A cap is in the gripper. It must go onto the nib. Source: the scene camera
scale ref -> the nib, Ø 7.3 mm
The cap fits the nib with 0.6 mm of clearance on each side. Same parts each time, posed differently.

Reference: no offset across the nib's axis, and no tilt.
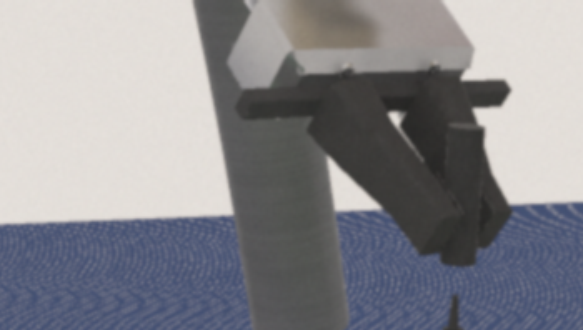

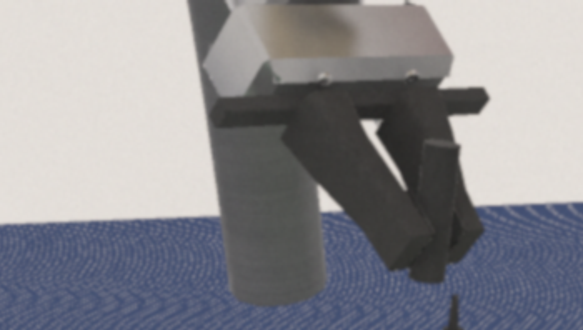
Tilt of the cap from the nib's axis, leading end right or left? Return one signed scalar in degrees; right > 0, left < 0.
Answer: -3.1
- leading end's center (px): [426, 279]
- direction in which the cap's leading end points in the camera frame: [-0.12, 0.95, 0.30]

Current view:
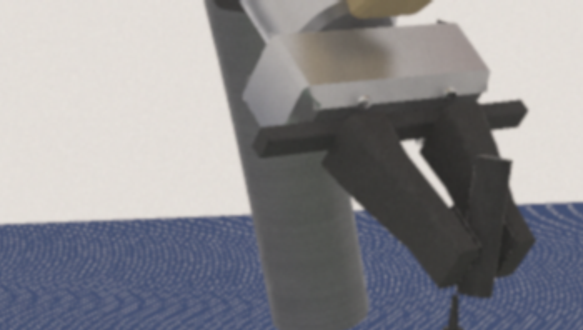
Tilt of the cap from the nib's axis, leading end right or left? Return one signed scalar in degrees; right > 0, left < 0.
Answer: -4.5
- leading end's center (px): [473, 294]
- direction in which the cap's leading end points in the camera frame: [-0.15, 0.97, 0.19]

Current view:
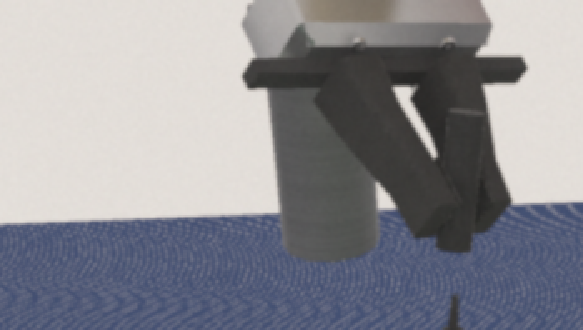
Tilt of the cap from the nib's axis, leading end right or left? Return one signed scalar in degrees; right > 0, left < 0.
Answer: -1.8
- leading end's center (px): [453, 249]
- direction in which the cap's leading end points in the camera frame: [-0.10, 0.96, 0.26]

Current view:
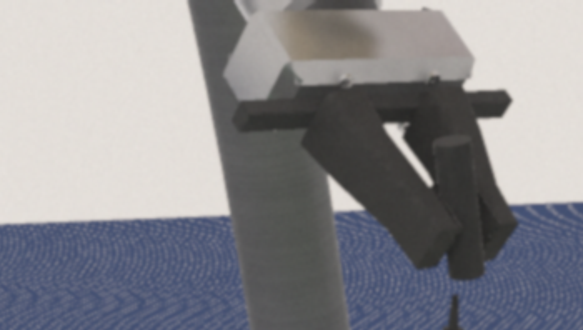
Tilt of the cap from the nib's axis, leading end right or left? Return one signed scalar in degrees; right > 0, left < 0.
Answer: 9.9
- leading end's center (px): [467, 274]
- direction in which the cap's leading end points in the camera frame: [0.10, 0.90, 0.41]
